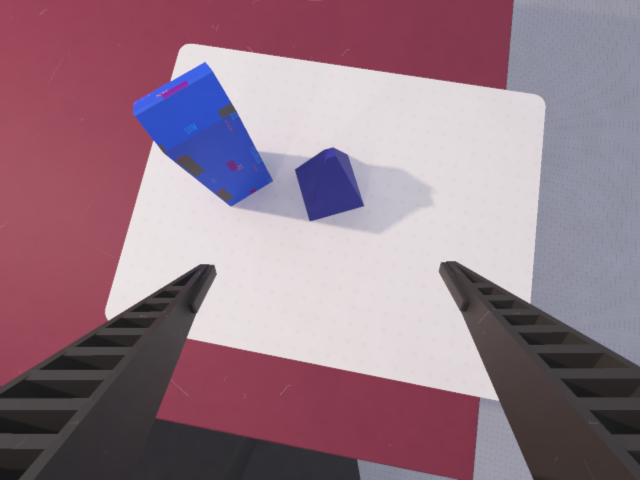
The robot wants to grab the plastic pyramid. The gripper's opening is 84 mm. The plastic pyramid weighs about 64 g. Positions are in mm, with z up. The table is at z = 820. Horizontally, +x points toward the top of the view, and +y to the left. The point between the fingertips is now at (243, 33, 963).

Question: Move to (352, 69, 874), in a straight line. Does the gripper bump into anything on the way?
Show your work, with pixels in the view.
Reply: Path of the gripper's tip: (326, 267) to (276, 127)
Height above the table: 143 mm to 54 mm
After 96 mm, a finger hits the carton at (210, 154).
Answer: Yes

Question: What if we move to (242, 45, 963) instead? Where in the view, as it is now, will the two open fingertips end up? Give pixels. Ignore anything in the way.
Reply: (183, 272) and (405, 269)

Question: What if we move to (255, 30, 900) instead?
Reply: (261, 255) and (401, 253)

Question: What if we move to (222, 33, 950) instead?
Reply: (225, 322) and (429, 320)

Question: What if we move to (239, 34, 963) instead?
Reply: (210, 281) and (434, 279)

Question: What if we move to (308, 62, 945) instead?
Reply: (177, 136) and (352, 132)

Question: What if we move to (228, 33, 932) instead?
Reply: (239, 303) and (415, 301)
